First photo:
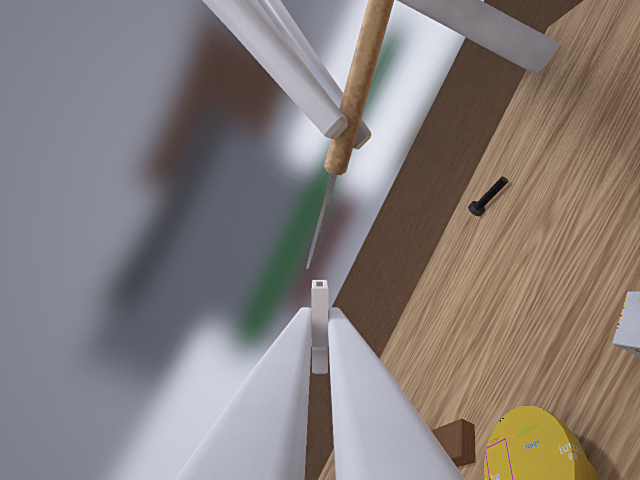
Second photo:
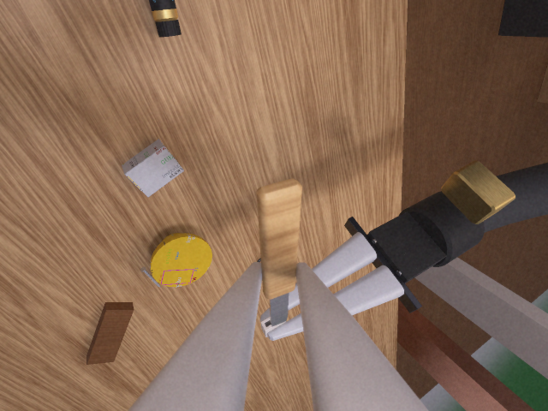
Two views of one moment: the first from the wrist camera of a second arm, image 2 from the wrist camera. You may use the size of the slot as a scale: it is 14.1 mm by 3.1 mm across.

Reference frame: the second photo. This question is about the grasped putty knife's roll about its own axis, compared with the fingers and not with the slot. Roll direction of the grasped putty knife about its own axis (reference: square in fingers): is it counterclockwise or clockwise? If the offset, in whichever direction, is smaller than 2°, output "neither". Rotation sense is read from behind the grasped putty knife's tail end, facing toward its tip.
counterclockwise

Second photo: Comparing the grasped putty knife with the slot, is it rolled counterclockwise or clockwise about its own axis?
clockwise

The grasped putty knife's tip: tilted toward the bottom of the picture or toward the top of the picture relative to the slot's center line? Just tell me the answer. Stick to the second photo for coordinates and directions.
down

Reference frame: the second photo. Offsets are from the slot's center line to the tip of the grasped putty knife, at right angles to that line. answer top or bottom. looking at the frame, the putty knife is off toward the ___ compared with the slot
bottom

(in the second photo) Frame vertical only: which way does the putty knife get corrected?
Toward the top

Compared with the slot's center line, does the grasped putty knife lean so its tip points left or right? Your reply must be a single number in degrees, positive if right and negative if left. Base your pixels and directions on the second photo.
1.0
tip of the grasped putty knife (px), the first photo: x=309, y=265
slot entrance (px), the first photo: x=320, y=283
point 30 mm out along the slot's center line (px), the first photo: x=320, y=219
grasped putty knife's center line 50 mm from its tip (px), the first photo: x=338, y=159
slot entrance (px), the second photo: x=273, y=320
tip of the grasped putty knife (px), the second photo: x=279, y=323
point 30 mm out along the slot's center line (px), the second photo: x=274, y=312
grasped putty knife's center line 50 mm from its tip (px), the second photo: x=279, y=285
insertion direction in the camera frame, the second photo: [-0.01, 0.49, 0.87]
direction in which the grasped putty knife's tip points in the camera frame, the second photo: [0.01, 0.72, 0.69]
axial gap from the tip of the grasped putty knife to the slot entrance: 8.6 mm
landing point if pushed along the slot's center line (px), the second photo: x=278, y=325
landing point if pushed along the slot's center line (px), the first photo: x=309, y=284
